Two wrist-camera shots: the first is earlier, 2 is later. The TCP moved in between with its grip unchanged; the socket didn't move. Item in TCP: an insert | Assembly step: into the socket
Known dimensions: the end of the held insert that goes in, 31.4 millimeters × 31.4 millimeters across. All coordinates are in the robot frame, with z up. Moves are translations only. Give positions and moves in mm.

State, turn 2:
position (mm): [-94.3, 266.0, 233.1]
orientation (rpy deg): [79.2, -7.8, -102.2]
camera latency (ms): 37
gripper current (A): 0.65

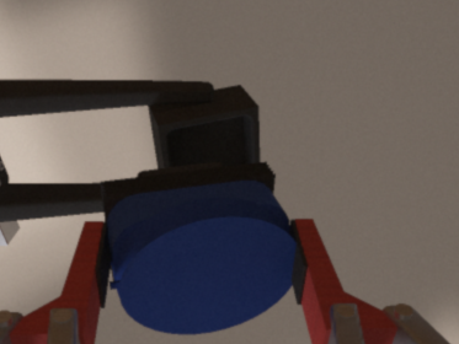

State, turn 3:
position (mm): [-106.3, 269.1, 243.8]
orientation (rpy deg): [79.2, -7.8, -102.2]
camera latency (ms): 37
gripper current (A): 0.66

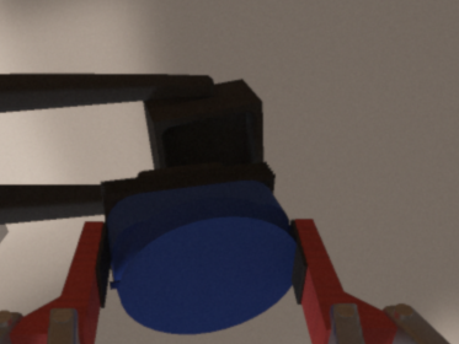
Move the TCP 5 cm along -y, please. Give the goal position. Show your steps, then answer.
Now at [-106.3, 269.1, 243.8]
Move by [0.0, -50.0, 0.0]
x: -106.3 + 0.0 = -106.3
y: 269.1 - 50.0 = 219.1
z: 243.8 + 0.0 = 243.8
Final answer: [-106.3, 219.1, 243.8]
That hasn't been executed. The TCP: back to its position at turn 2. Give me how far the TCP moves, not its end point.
[12.0, -3.1, -10.7]
